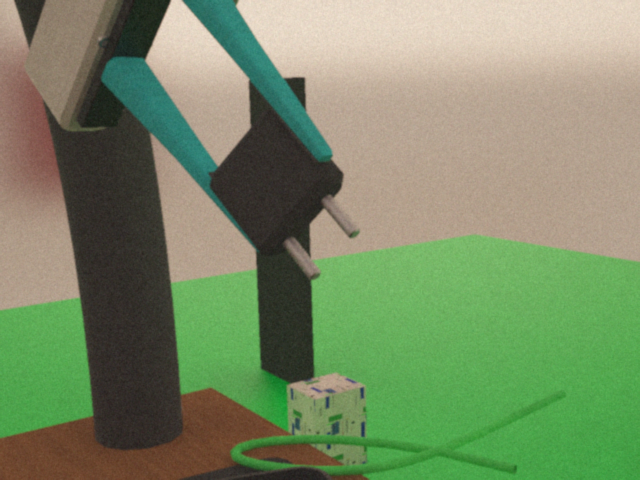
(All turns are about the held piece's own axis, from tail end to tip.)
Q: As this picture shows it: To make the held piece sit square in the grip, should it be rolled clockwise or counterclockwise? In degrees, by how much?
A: counterclockwise, 17°

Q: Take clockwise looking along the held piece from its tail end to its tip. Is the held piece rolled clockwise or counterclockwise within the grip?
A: counterclockwise

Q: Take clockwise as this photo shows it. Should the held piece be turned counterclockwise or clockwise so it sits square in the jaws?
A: counterclockwise
